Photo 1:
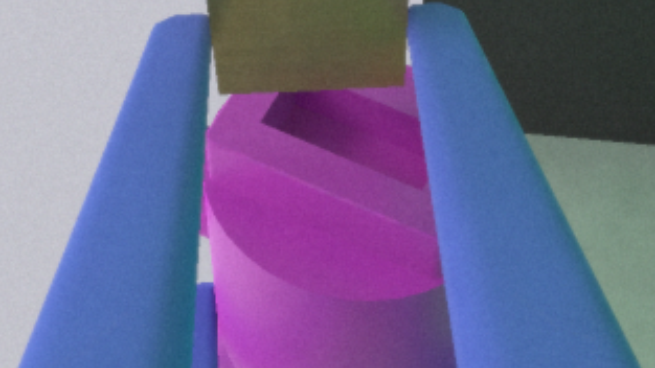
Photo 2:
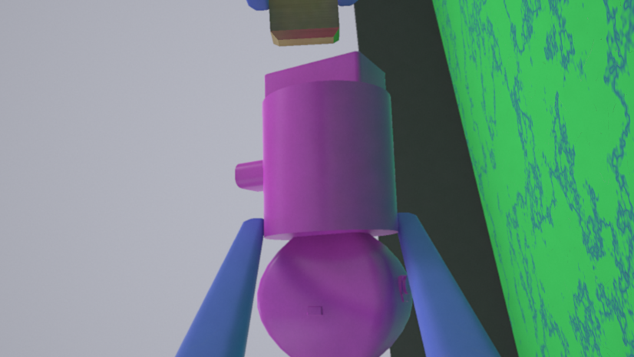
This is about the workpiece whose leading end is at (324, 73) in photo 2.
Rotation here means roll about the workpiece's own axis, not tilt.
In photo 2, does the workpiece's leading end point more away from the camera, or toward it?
away
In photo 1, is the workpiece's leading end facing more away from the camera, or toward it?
toward
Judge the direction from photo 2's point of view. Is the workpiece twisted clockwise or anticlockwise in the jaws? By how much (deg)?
anticlockwise, 29°
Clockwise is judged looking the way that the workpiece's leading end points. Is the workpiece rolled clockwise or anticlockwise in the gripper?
anticlockwise
